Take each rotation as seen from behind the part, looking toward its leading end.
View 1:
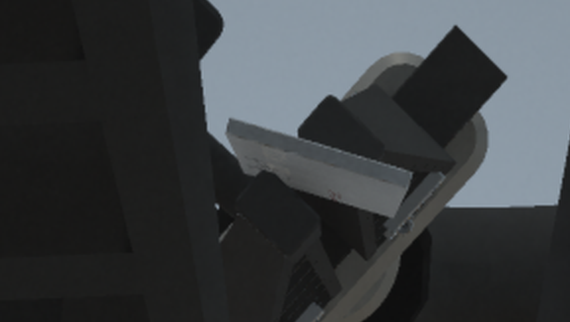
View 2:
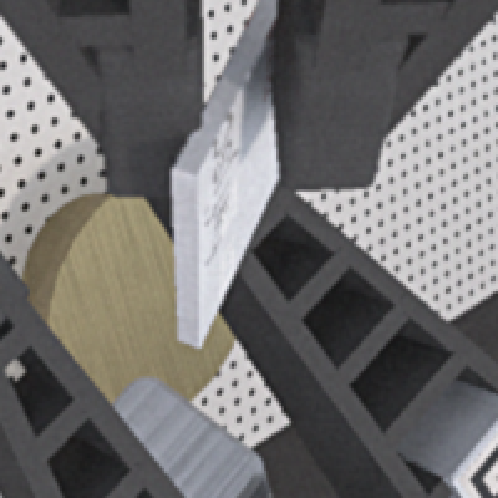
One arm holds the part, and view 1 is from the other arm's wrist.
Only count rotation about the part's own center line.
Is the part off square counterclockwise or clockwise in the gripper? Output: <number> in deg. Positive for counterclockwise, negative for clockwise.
-26
